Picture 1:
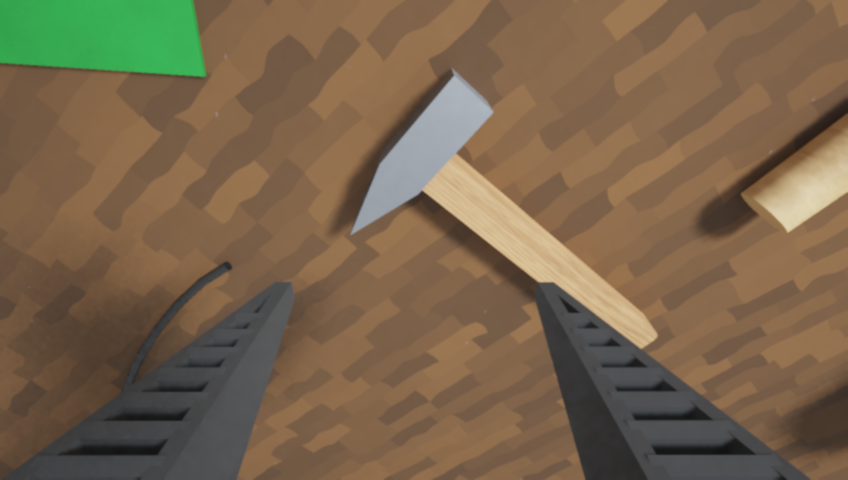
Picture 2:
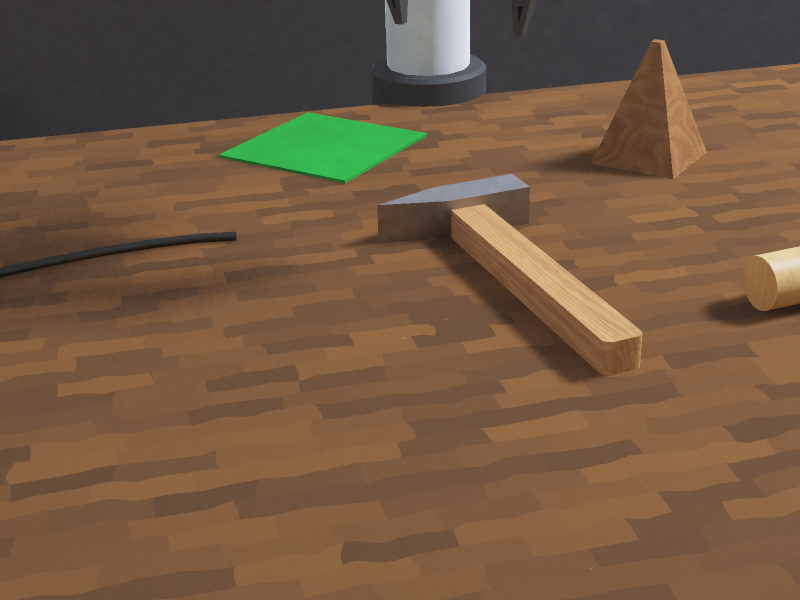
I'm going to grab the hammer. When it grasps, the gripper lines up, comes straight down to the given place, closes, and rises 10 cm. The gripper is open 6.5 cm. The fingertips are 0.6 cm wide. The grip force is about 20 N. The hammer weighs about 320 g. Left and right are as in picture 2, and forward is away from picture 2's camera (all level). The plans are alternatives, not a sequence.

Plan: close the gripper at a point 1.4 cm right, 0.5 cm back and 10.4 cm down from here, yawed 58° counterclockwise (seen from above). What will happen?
It's held firmly, and lifts cleanly.

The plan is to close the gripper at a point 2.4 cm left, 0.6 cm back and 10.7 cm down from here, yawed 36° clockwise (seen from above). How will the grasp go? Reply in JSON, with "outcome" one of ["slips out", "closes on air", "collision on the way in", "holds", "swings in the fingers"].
{"outcome": "holds"}

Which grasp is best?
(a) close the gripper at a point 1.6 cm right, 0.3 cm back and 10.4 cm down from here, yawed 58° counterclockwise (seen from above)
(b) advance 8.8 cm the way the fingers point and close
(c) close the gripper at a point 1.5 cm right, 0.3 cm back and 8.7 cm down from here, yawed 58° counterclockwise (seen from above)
(a)
